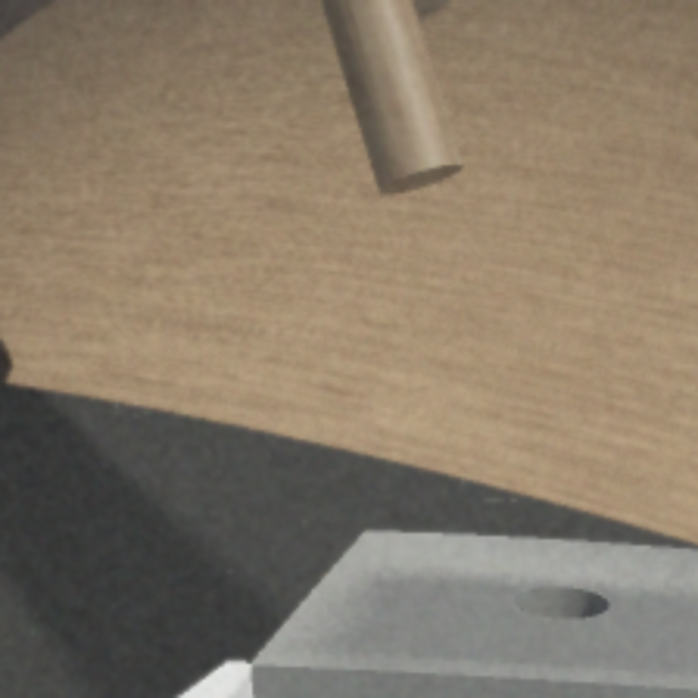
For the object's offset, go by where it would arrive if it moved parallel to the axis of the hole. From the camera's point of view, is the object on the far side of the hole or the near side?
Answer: The near side

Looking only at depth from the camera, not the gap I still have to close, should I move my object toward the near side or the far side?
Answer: Toward the far side.

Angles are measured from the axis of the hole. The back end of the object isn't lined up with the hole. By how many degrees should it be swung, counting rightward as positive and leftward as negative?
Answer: +20°

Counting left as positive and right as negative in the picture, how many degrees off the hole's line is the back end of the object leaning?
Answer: 20°

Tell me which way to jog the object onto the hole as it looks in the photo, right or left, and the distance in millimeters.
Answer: Right, 8.8 millimeters

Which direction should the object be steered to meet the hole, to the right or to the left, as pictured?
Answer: It should be steered to the right.
